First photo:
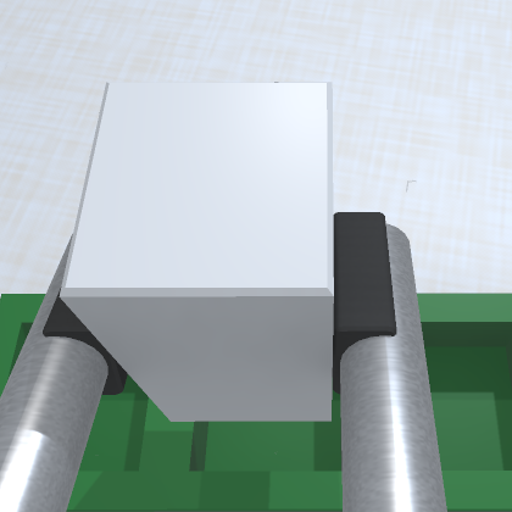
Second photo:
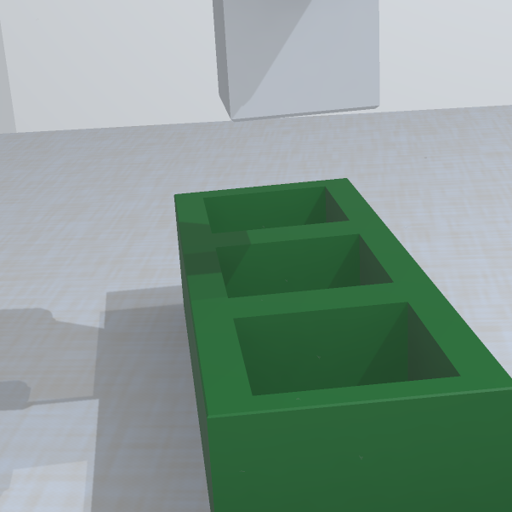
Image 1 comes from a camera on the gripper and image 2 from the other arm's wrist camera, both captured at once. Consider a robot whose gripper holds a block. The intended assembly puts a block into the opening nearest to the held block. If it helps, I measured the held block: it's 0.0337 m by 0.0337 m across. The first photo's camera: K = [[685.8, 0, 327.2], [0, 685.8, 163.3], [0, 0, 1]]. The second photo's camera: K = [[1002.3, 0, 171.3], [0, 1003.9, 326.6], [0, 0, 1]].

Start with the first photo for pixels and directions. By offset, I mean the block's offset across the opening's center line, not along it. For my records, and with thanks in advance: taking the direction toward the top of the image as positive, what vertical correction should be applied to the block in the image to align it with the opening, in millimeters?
-0.7 mm
